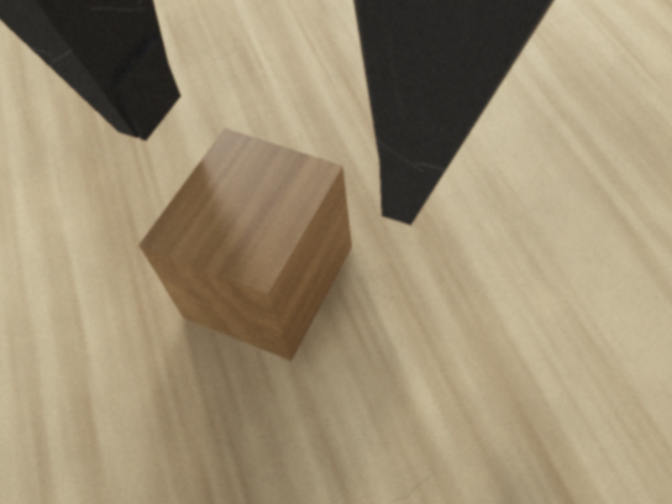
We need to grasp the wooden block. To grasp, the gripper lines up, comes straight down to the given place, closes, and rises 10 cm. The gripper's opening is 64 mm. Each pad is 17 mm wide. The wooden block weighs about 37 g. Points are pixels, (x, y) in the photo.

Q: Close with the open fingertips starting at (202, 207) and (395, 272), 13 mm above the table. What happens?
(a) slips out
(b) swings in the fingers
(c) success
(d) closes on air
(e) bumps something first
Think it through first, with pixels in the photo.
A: Way in: clear.
The fingers overlap it by 28 mm from their tips.
Width at the pads: 36 mm
Once gripped, the pads press on it head-on.
Weight: about 37 g
Center of mass: (258, 246), 10 mm horizontally from the middle of where it's gripped
The pads can hold that.
Answer: c
